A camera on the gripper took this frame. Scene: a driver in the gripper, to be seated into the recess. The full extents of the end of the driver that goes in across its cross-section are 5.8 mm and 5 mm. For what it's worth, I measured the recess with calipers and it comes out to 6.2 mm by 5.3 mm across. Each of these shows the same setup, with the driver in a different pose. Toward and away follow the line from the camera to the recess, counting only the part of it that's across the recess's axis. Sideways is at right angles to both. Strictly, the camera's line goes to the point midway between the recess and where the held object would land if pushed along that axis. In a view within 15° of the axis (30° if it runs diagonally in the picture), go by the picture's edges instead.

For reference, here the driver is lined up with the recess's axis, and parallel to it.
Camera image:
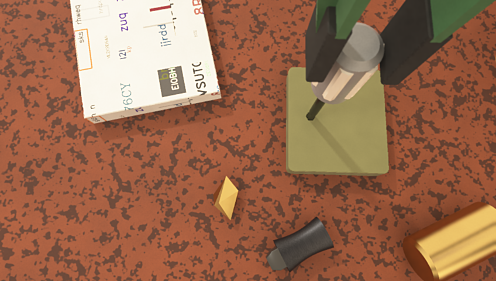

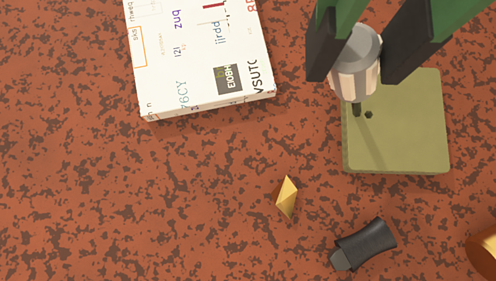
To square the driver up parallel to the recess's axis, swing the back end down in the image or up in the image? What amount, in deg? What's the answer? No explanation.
1 deg up
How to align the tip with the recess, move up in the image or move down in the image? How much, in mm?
0.4 mm down
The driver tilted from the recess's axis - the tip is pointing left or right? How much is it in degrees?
20 deg right
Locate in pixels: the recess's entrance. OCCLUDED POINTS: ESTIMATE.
(368, 114)
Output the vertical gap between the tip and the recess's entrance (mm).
1.0

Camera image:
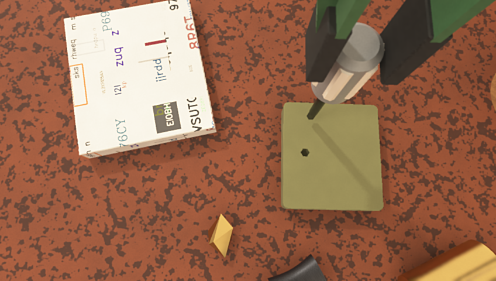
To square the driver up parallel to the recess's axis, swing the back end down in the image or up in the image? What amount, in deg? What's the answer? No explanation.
0 deg
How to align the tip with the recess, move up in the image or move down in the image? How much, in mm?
24.0 mm down
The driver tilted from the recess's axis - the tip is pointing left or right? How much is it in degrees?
0 deg
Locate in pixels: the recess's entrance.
(305, 152)
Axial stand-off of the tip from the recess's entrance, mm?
Hard to tell from nearly end-on: about 0 to 19 mm. A side view would help.

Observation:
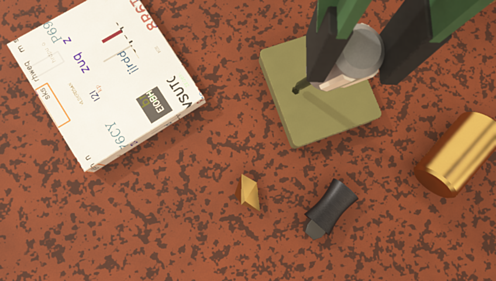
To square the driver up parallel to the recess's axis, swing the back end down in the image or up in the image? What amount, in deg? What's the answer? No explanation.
9 deg up
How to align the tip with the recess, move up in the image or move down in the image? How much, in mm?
1.0 mm down
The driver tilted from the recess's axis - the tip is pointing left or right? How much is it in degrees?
3 deg left
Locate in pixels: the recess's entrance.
(296, 90)
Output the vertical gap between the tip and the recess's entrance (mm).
6.0

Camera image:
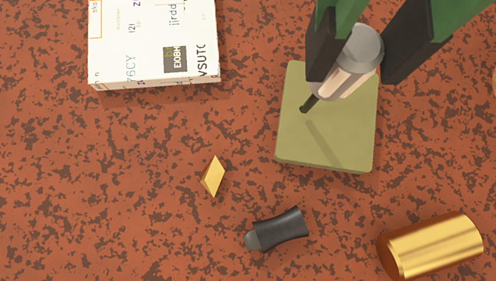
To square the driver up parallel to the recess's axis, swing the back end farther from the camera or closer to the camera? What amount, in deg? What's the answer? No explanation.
1 deg farther
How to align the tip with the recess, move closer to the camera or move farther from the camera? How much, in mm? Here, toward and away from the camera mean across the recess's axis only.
3.0 mm farther
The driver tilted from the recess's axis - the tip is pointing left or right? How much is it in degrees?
3 deg left
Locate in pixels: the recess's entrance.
(303, 108)
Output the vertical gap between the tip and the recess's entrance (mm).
7.0

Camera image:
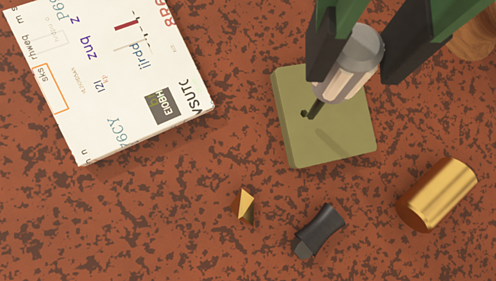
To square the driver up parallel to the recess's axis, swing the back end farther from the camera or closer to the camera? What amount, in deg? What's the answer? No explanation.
8 deg farther
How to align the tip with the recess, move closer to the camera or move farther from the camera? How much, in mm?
2.1 mm farther
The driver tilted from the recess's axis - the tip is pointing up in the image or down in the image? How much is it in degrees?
12 deg down
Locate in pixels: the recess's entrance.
(304, 113)
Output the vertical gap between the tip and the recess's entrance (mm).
12.4

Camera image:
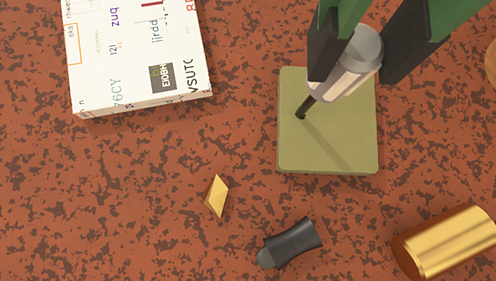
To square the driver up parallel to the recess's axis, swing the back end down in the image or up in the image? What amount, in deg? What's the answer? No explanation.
1 deg up
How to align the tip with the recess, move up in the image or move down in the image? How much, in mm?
0.6 mm down
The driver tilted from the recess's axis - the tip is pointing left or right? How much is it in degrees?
4 deg left
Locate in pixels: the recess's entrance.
(301, 115)
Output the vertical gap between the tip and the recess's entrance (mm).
0.8

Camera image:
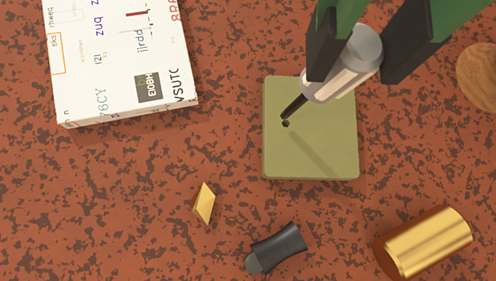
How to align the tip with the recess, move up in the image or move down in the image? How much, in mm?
2.1 mm down
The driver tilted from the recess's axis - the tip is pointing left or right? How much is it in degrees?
7 deg left
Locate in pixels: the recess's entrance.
(285, 123)
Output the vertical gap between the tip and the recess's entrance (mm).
10.6
